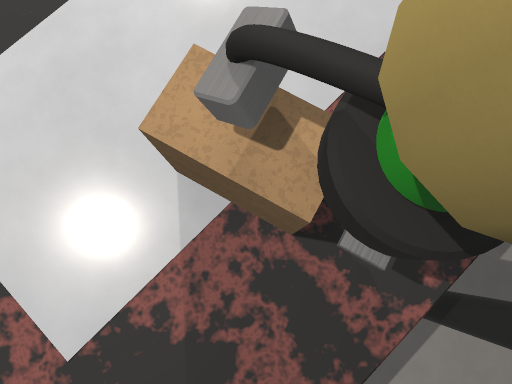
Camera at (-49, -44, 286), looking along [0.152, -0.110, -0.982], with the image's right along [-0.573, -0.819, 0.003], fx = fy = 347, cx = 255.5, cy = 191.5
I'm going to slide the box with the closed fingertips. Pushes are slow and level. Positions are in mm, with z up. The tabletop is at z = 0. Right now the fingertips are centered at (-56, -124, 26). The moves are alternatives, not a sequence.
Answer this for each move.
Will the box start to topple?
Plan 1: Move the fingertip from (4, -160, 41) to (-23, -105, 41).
No
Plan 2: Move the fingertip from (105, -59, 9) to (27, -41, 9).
No
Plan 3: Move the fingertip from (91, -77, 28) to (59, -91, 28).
No
